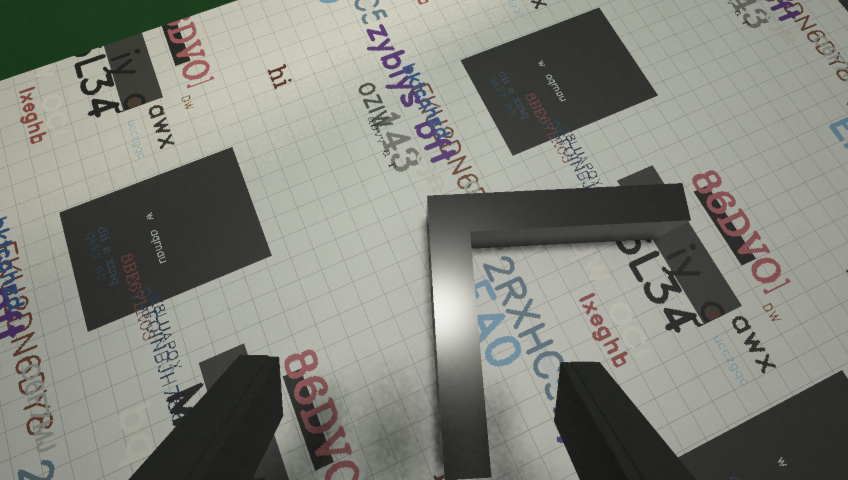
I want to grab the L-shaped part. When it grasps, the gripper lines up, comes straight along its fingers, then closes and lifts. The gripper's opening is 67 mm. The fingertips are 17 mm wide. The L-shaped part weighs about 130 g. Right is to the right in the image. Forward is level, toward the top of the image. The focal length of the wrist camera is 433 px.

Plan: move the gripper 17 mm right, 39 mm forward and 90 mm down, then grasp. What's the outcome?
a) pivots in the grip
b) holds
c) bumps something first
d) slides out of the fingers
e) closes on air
b
